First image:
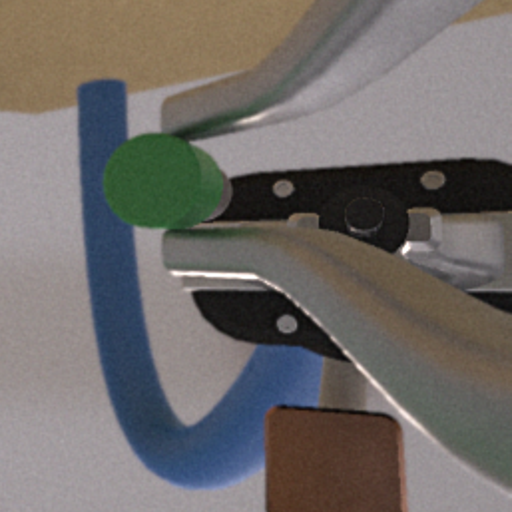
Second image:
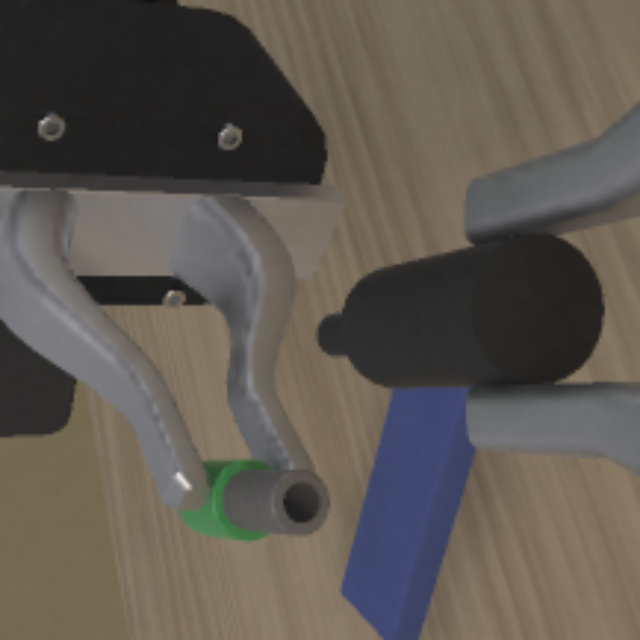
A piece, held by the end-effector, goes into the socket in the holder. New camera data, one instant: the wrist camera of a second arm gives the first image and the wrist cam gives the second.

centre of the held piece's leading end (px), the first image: x=364, y=213
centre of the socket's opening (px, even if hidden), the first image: x=200, y=192
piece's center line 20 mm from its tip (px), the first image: x=362, y=227
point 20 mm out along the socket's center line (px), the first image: x=226, y=198
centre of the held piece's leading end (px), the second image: x=336, y=335
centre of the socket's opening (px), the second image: x=301, y=502
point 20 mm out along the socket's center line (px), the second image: x=391, y=507
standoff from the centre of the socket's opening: 16 mm
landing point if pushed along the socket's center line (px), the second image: x=270, y=349
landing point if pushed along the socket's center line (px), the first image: x=358, y=210
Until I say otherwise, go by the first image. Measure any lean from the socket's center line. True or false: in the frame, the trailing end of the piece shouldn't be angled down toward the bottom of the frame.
True
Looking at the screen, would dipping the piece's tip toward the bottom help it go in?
Yes
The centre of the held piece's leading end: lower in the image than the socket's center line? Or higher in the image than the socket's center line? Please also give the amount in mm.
3 mm lower
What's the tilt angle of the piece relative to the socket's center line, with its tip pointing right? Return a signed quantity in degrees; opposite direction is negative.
3
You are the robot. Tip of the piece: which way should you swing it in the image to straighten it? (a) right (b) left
b
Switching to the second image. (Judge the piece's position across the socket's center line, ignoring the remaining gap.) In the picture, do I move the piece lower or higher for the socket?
Move it lower in the picture.
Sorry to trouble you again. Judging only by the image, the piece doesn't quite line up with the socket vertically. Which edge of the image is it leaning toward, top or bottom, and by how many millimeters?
Top, 21 mm
